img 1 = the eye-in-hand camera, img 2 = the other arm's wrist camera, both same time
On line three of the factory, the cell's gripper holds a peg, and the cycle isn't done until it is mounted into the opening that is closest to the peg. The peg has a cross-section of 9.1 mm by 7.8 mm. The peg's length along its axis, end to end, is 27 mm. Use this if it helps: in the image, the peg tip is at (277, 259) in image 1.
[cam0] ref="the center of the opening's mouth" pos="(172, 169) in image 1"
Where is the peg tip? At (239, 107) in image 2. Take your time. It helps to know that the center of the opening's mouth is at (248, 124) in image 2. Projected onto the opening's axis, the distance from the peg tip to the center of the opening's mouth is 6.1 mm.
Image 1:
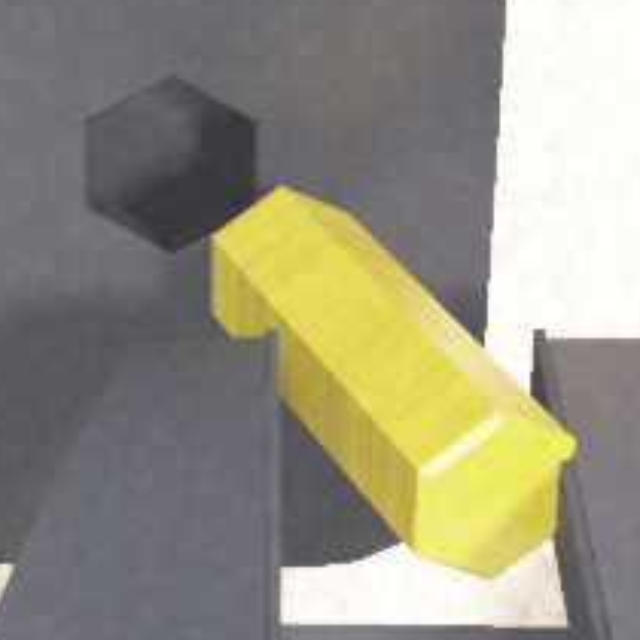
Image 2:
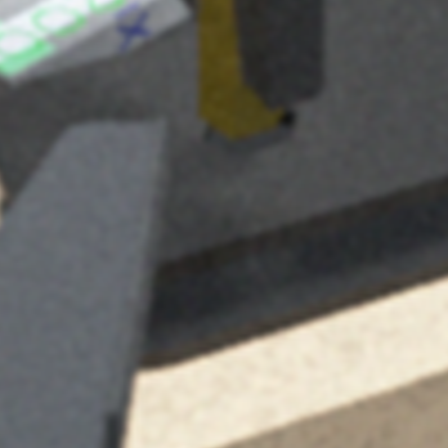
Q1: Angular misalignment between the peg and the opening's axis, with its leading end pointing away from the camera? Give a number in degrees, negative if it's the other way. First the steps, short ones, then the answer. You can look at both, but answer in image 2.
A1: If it were straight, the peg would be seen about 58° from end-on
It's seen about 37° from end-on
Its tail end leans 58 - 37 = 21° nearer to the camera, so its leading end points further from the camera
Answer: +21
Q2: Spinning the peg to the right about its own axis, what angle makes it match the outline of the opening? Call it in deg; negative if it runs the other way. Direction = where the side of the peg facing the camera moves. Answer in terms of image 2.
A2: -1
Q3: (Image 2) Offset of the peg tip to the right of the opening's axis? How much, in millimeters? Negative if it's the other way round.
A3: -0.7
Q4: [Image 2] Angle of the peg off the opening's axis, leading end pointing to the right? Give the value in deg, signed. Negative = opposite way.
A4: -6
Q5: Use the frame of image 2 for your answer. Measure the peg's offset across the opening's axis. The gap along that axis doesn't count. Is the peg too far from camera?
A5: No
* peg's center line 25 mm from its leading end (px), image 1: (478, 479)
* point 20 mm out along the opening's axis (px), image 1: (161, 331)
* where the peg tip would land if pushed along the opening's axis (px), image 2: (245, 159)
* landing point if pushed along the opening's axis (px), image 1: (276, 213)
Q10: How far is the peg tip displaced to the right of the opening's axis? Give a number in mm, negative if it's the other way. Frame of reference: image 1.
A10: +5.8
